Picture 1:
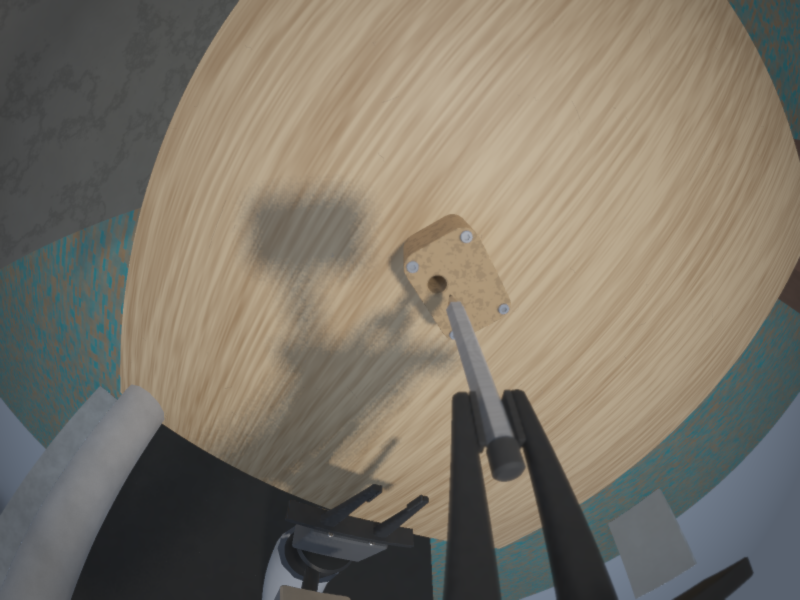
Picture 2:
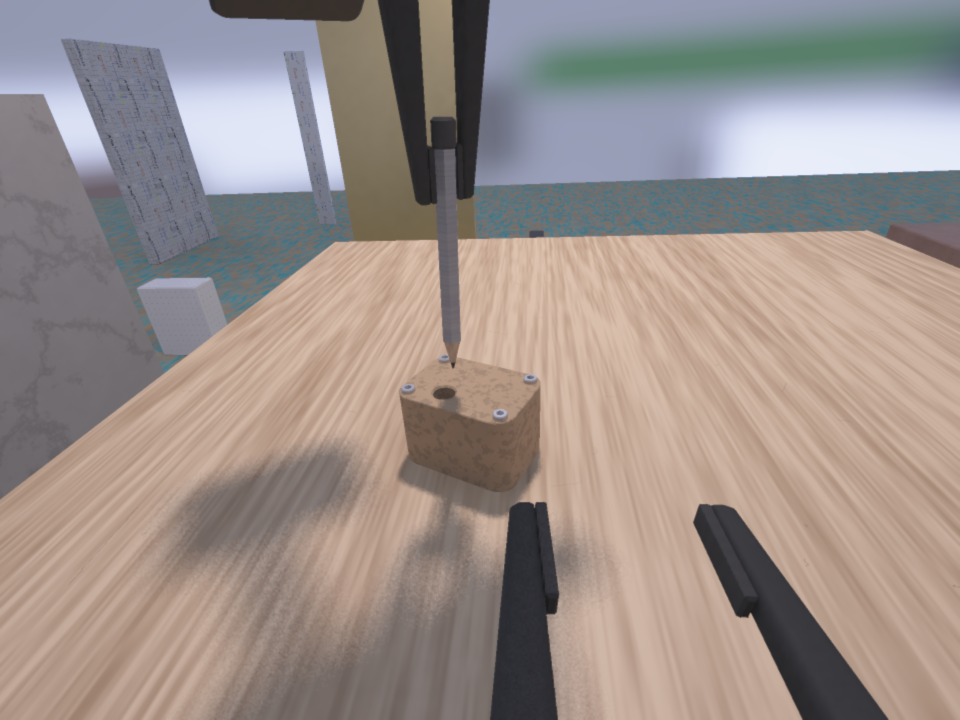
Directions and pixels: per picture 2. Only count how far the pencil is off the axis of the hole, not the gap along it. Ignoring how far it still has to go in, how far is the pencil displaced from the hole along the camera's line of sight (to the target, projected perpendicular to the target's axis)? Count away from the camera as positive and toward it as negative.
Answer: +1.4 mm
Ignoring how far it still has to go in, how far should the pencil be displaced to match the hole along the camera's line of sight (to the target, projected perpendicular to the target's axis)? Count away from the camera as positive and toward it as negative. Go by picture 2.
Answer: -1.4 mm
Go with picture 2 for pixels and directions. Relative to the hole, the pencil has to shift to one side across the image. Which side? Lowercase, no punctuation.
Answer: left
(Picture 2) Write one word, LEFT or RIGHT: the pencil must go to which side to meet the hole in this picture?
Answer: LEFT
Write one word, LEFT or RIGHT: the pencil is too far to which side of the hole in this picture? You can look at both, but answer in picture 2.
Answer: RIGHT
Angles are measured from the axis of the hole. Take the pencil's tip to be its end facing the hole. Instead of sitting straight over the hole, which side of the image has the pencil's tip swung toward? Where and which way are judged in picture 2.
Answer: Left
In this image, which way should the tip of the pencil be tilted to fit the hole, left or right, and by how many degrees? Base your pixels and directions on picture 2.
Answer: Right, 2 degrees
